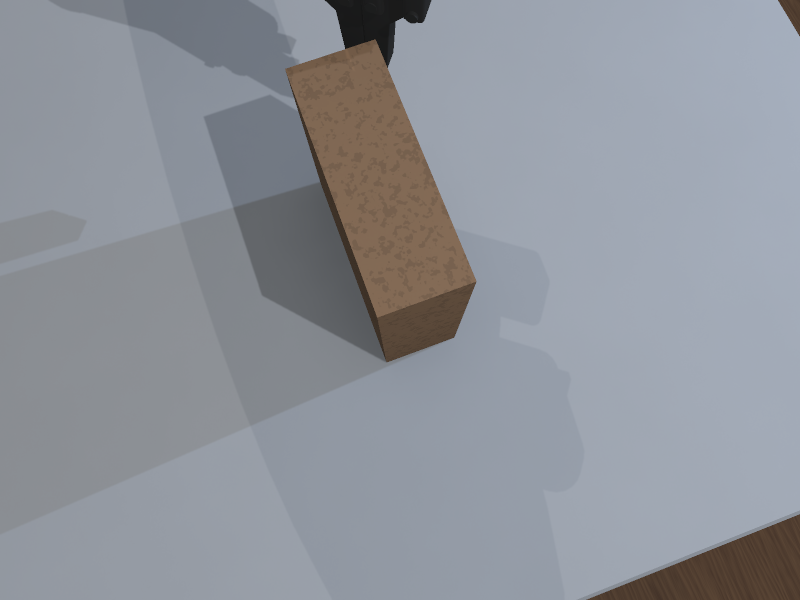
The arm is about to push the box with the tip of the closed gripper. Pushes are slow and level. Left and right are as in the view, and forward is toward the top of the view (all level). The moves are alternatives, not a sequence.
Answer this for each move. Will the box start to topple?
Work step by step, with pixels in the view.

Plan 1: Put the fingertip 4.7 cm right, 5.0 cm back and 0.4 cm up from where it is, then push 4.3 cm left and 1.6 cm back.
Center of mass: (381, 222)
Path: (488, 159) to (377, 198)
The push is 7.4 cm up, and the edge of the base is 1.8 cm past the center of mass.
Tipping takes table friction over about 0.2, and most tables have more.
Answer: Yes.

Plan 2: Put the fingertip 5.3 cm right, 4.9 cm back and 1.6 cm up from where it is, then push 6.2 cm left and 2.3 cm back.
Center of mass: (381, 222)
Path: (509, 142) to (341, 201)
The push is 8.6 cm up, and the edge of the base is 1.8 cm past the center of mass.
Tipping takes table friction over about 0.2, and most tables have more.
Answer: Yes.

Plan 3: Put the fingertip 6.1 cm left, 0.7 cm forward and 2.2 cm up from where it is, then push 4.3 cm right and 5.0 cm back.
Center of mass: (381, 222)
Path: (211, 5) to (318, 120)
The push is 9.2 cm up, and the edge of the base is 5.2 cm past the center of mass.
Tipping takes table friction over about 0.6, and most tables have less.
Answer: No.
